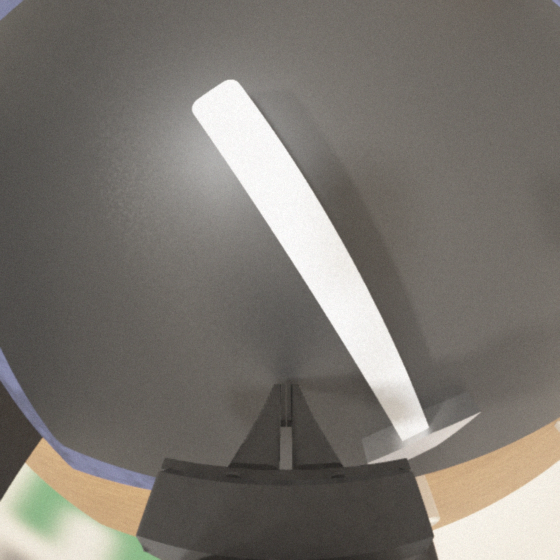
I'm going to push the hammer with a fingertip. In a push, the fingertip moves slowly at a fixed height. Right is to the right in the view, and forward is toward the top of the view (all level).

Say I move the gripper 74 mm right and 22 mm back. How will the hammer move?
It slides, and turns clockwise by about 30° (seen from above).

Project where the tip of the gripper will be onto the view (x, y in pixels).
(408, 406)

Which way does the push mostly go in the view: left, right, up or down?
right

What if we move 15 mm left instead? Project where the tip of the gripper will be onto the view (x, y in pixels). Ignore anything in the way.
(256, 386)
